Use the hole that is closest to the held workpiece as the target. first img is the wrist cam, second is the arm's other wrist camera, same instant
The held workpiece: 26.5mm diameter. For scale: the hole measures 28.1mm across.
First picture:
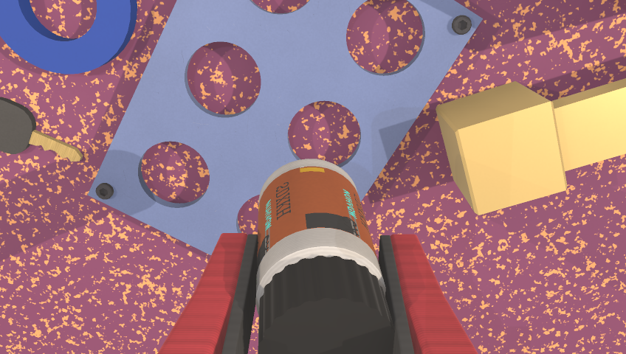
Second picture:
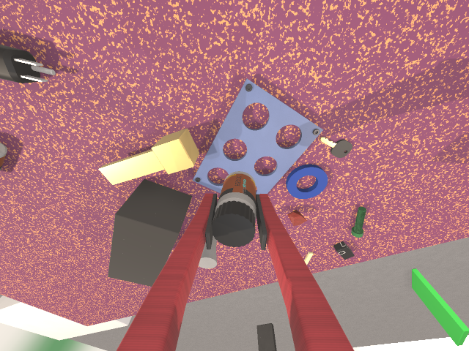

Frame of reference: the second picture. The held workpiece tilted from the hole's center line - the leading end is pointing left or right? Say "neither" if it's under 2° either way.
right
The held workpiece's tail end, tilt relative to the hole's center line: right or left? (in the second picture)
left
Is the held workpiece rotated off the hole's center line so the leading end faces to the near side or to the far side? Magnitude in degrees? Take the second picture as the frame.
7° to the far side
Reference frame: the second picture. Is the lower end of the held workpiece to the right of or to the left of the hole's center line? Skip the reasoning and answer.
right
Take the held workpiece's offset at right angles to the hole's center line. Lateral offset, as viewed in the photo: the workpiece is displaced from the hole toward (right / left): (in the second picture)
Right
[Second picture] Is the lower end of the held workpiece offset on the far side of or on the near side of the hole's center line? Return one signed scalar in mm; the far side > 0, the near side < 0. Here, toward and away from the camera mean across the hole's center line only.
2
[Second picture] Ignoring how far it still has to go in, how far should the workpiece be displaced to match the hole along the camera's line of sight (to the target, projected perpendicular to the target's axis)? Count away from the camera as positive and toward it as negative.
-2 mm
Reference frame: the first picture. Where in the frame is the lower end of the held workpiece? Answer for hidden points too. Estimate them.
[308, 199]
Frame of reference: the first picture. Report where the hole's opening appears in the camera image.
[324, 136]
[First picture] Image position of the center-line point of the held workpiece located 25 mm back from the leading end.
[315, 255]
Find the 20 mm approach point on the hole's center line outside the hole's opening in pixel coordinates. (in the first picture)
[325, 153]
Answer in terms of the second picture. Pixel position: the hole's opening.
[234, 150]
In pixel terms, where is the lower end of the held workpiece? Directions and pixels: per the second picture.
[239, 184]
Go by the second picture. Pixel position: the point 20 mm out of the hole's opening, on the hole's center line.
[234, 158]
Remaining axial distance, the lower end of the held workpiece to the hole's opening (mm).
64 mm
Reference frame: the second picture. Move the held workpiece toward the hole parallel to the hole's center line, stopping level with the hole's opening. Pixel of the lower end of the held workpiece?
[239, 151]
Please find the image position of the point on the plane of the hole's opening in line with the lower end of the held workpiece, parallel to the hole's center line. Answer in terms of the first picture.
[310, 131]
